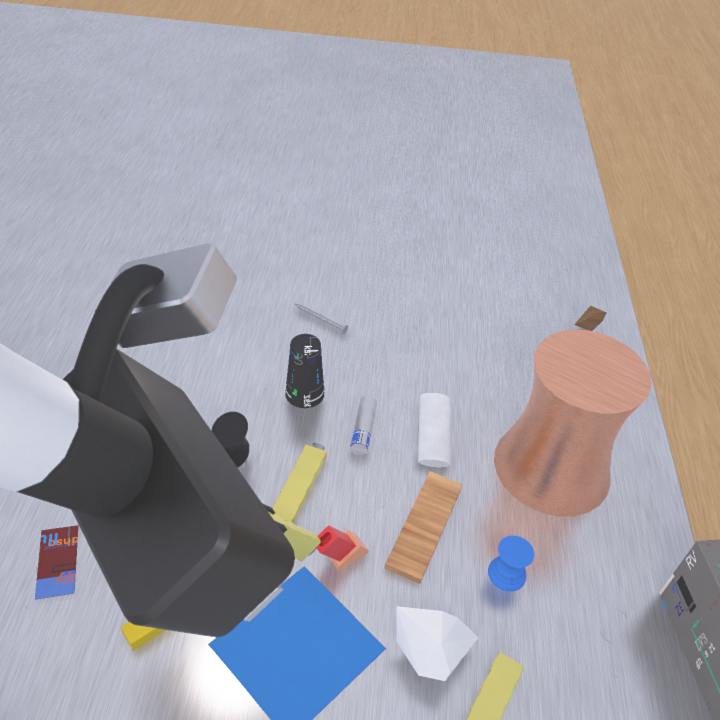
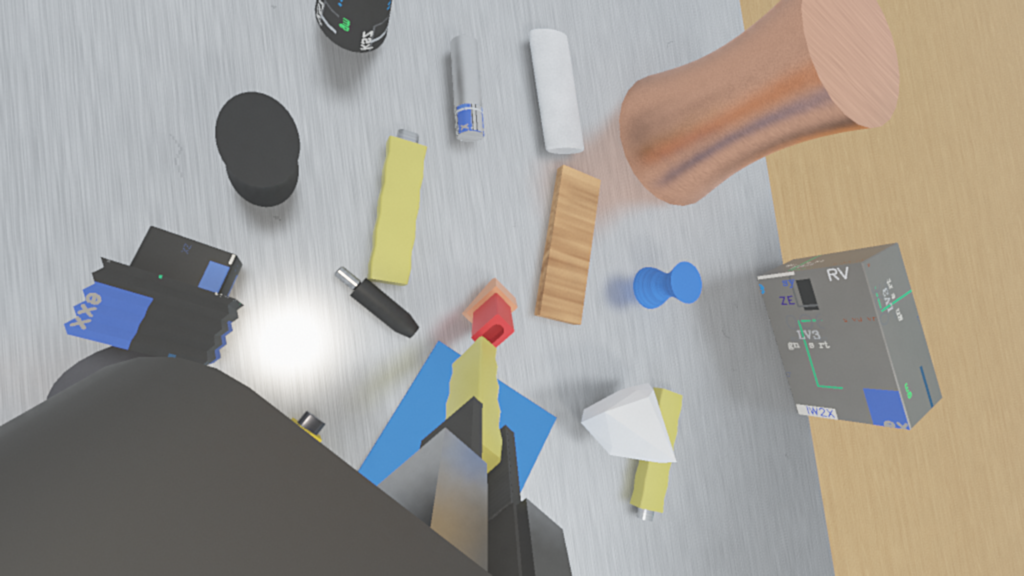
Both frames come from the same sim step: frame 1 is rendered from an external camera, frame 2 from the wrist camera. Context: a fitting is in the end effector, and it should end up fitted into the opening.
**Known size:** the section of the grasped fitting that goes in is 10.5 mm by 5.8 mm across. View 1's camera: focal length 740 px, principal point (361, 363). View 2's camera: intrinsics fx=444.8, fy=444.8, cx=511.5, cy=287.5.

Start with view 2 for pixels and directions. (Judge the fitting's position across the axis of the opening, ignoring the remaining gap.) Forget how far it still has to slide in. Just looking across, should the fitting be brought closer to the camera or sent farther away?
closer
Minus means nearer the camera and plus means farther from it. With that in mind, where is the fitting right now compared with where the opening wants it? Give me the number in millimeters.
+7 mm
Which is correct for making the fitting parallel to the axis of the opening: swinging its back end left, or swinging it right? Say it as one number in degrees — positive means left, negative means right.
0
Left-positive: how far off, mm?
8 mm
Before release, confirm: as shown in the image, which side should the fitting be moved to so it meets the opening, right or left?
Right
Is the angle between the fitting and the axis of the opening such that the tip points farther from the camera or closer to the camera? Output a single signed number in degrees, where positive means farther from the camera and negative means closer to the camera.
0
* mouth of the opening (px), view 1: (324, 539)
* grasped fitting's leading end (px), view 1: (311, 548)
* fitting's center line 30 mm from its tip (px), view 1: (289, 539)
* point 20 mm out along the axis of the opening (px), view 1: (311, 532)
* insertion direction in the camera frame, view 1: [0.38, 0.39, 0.84]
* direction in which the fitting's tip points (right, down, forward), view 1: [0.38, 0.39, 0.84]
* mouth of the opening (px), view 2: (492, 334)
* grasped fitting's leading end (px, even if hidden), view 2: (474, 351)
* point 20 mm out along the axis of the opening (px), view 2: (493, 355)
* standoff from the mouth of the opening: 0.003 m
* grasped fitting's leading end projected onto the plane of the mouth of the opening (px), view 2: (474, 348)
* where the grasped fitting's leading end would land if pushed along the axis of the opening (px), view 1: (313, 549)
